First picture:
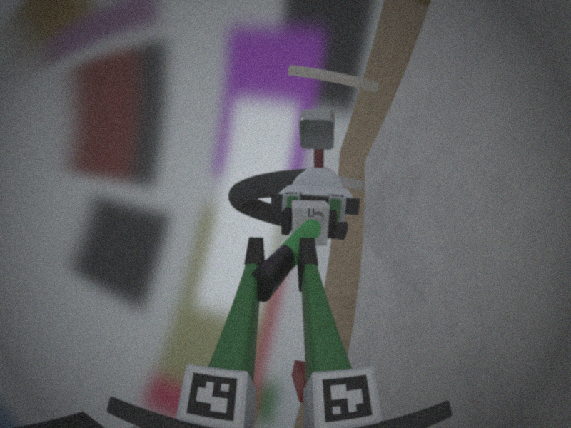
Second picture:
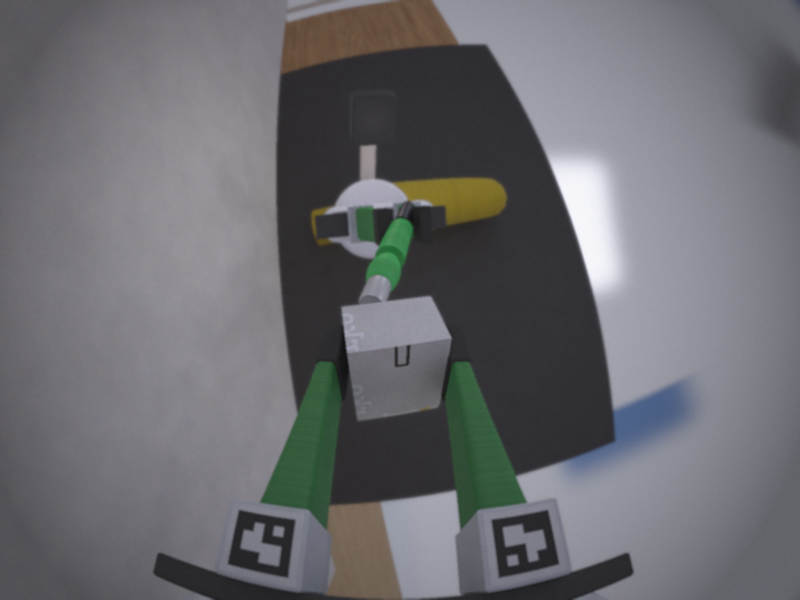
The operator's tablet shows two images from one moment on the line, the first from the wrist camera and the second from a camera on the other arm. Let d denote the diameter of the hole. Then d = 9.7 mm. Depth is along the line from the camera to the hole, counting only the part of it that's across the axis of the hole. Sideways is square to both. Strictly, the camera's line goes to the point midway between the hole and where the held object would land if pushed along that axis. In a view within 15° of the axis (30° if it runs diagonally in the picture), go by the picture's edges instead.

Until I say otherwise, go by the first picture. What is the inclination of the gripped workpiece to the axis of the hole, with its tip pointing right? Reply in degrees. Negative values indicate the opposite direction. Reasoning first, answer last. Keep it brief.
Tip at (318, 221)
50 mm back along its center line: (295, 247)
If it were straight, that would be at (332, 250)
The difference has a component of 31.1 px left
At about 1.95 px/mm, that's 31.1 / 1.95 = 15.9 mm
Its rear end leans asin(15.9 / 50) = 19° that way, so its tip points right
=> 19
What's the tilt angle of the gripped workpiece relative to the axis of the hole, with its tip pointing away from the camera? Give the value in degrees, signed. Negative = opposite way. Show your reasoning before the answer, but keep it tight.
Tip at (318, 221)
50 mm back along its center line: (295, 247)
If it were straight, that would be at (332, 250)
The difference has a component of 16.6 px toward the camera
At about 1.76 px/mm, that's 16.6 / 1.76 = 9.4 mm
Its rear end leans asin(9.4 / 50) = 11° that way, so its tip points away from the camera
=> 11
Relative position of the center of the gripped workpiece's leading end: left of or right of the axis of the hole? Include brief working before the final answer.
Tip at (318, 221), hole at (318, 217)
Gap along the axis ≈ 8.9 mm
Pushed straight in, it lands at (316, 217)
Its miss has a component of 1.8 px left
Scale that way ≈ 1.32 px/mm
Offset = 1.8 / 1.32 = 1.4 mm
=> Left
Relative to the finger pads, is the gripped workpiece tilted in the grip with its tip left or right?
Right
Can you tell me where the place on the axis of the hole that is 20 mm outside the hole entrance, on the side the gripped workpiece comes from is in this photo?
(322, 225)
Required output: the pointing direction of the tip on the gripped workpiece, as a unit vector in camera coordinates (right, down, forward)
[0.38, -0.24, 0.89]
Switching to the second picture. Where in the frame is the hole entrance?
(371, 321)
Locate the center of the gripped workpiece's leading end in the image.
(371, 305)
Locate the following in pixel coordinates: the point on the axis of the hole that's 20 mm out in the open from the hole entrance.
(363, 287)
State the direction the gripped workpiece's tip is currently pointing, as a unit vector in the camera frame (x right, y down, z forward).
[-0.18, 0.60, -0.78]
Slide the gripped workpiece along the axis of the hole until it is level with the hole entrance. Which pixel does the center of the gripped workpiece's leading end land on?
(375, 322)
